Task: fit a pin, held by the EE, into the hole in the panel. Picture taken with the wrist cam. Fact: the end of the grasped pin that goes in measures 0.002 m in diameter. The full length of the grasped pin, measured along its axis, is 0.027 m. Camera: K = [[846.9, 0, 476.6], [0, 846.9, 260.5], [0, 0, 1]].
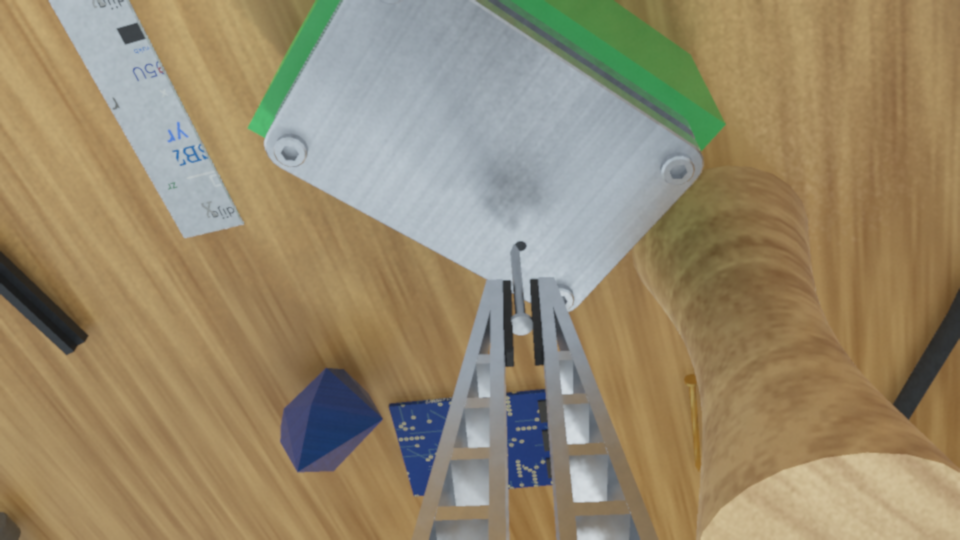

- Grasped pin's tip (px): (514, 244)
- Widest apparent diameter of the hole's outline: 13 px
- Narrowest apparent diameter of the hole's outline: 10 px
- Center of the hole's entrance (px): (520, 246)
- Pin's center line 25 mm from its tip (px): (520, 319)

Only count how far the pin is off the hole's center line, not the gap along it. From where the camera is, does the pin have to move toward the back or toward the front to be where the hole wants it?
back

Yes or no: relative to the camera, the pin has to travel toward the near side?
No

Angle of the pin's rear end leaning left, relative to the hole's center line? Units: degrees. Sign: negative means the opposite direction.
-2

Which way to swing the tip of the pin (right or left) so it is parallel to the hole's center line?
Right
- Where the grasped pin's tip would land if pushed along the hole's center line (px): (513, 237)
